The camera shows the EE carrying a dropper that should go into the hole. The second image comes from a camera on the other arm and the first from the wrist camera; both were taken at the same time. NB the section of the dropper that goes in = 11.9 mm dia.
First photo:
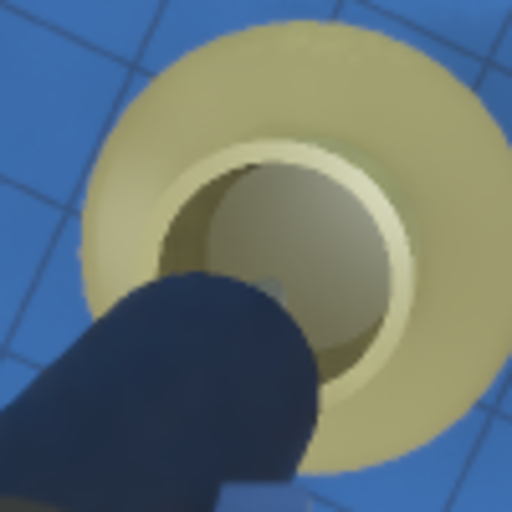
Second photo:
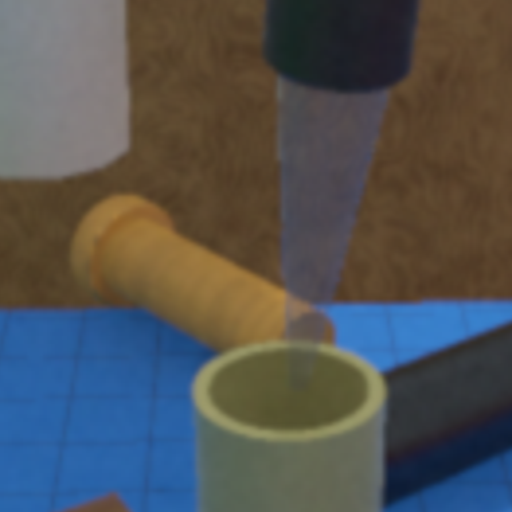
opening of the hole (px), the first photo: [274, 279]
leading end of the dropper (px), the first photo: [270, 292]
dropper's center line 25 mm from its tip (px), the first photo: [228, 351]
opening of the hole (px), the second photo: [289, 388]
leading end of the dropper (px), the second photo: [298, 385]
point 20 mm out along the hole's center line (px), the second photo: [288, 228]
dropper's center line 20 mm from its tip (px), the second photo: [316, 225]
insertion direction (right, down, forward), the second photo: [-0.01, 0.87, 0.50]
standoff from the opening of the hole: 0 mm
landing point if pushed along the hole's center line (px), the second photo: [298, 387]
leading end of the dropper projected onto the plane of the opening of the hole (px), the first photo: [270, 292]
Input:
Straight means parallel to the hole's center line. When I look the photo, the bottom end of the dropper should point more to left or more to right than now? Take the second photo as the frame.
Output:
right
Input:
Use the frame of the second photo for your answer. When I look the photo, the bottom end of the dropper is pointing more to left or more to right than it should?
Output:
left
